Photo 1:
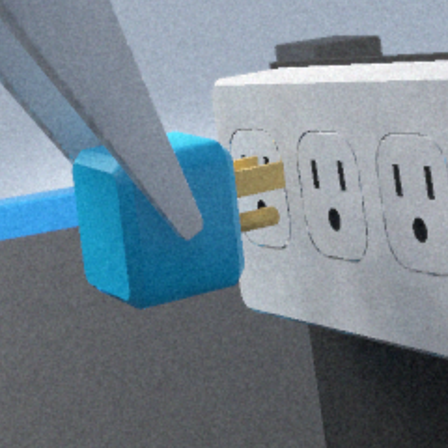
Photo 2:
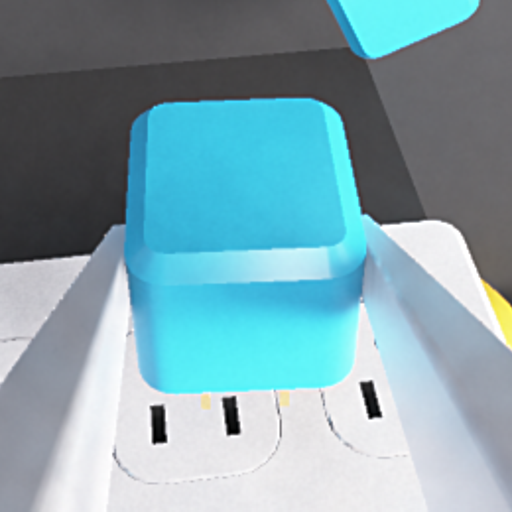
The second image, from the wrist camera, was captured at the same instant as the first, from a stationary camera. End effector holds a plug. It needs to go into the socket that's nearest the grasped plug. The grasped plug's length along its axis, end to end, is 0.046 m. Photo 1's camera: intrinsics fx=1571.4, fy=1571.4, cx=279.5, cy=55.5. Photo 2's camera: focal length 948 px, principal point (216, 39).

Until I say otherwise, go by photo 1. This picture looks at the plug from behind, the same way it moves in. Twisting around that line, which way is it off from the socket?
Clockwise.
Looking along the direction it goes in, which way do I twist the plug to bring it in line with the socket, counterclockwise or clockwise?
Twist it 5° counterclockwise.
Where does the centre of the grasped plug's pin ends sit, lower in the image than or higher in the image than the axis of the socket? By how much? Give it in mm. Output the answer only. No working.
4.1 mm higher
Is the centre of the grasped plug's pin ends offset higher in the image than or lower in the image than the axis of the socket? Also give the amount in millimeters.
4.1 mm higher
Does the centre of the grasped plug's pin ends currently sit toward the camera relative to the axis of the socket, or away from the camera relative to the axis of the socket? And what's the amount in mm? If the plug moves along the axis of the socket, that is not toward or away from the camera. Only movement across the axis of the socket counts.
8.1 mm away
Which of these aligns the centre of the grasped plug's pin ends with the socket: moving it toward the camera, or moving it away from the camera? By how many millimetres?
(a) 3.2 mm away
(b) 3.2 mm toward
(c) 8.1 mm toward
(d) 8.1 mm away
c
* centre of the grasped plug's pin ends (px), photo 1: (273, 191)
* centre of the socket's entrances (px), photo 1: (331, 195)
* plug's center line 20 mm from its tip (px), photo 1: (200, 207)
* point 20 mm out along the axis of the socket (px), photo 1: (259, 212)
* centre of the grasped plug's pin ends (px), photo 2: (242, 364)
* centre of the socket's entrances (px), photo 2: (192, 393)
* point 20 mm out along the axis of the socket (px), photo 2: (187, 323)
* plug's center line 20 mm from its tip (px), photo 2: (241, 288)
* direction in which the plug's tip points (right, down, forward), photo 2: [0.02, 0.80, 0.60]
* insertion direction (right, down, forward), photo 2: [0.02, 0.80, 0.60]
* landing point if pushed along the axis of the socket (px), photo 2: (242, 402)
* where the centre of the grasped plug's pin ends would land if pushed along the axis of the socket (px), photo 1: (311, 182)
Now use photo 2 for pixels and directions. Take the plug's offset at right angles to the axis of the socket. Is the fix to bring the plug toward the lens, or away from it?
Away from the lens, 2.1 mm.
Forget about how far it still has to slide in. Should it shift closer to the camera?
No
